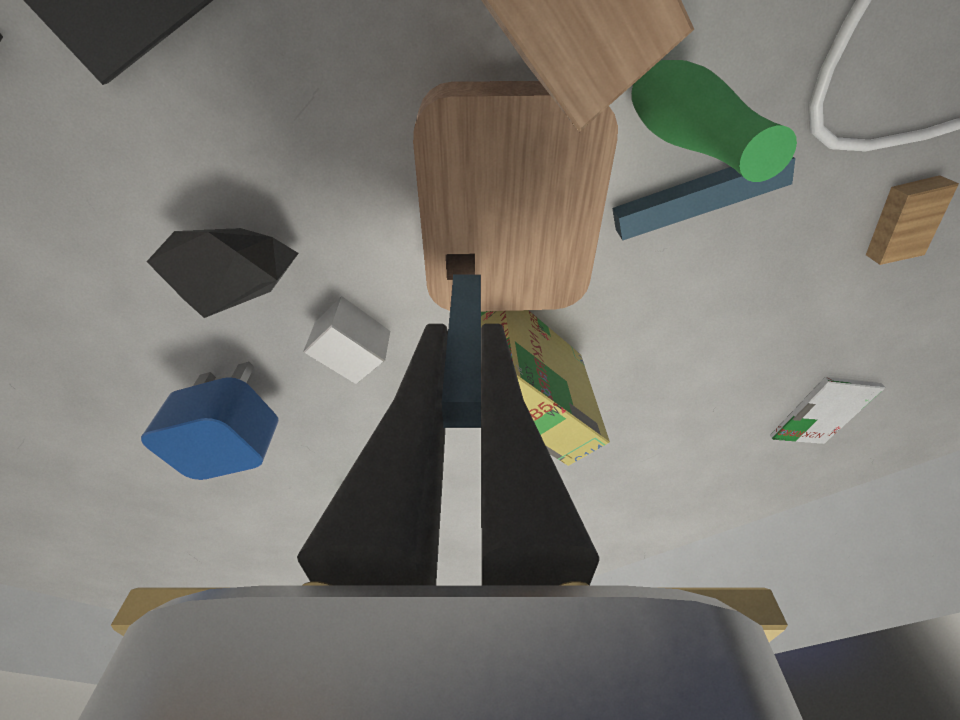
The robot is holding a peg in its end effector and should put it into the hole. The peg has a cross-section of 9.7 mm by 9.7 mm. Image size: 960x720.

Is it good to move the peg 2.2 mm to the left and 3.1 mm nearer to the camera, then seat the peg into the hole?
Not yet. Swing the peg's rear end 3° to the right, pivoting on its leading end. Then make that move, and slide it straight in.
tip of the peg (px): (467, 286)
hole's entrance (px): (460, 267)
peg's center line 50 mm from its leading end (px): (463, 383)
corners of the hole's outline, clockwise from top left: (445, 254), (475, 253), (475, 279), (446, 280)
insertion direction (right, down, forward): [-0.04, -0.66, 0.75]
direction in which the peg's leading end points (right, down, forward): [0.00, -0.65, 0.76]
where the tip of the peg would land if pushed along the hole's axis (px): (466, 274)
